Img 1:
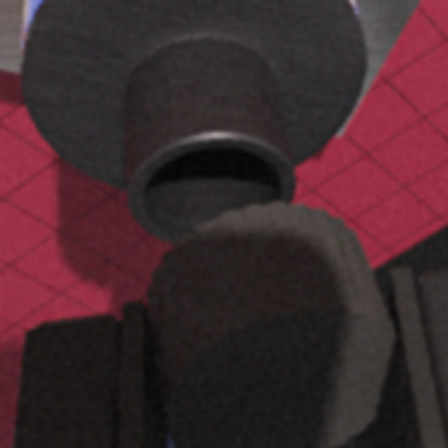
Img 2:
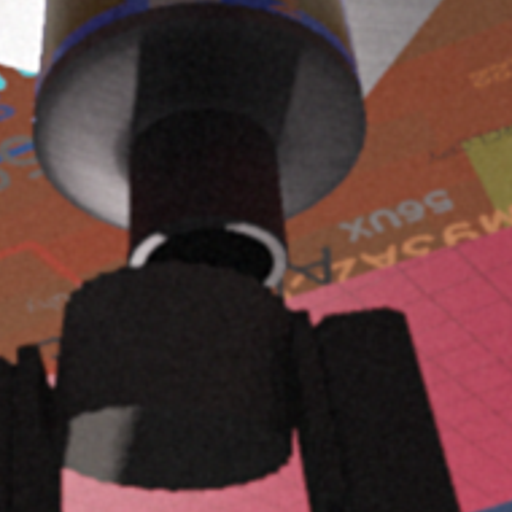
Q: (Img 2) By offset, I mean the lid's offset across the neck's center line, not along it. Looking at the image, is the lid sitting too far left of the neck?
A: Yes
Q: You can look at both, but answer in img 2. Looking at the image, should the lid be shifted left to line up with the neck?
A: No
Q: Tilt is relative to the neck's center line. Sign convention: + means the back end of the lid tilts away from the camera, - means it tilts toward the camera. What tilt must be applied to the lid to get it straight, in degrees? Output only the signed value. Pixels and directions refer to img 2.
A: -5
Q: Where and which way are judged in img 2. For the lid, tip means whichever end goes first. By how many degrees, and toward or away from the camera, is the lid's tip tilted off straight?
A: 5 degrees, toward the camera.
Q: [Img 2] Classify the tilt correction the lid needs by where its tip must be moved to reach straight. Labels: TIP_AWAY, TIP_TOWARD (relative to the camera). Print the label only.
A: TIP_AWAY
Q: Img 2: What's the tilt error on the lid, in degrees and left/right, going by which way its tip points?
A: 5° right
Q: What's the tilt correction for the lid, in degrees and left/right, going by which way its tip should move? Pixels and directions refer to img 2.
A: 5° left
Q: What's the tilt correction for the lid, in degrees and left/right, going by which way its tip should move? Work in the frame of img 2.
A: 5° left
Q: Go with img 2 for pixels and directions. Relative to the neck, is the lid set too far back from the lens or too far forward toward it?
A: Too far forward toward the lens, 5.2 mm.
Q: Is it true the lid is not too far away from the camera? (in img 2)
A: Yes
